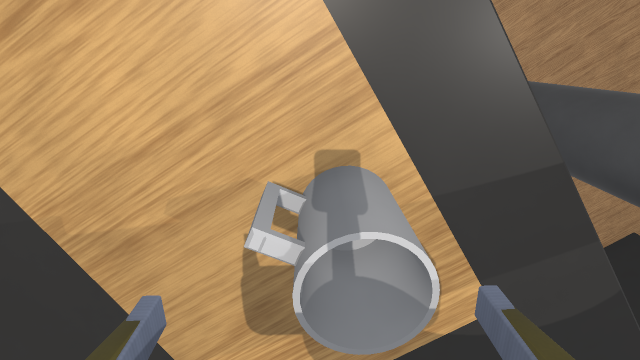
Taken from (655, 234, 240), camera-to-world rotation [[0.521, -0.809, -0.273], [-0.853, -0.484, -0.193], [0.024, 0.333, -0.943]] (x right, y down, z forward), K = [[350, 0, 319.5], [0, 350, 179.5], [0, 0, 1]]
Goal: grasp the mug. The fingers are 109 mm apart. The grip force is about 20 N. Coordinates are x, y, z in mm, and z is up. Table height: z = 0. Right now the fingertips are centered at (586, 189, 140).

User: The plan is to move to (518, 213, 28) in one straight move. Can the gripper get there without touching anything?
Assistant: No.
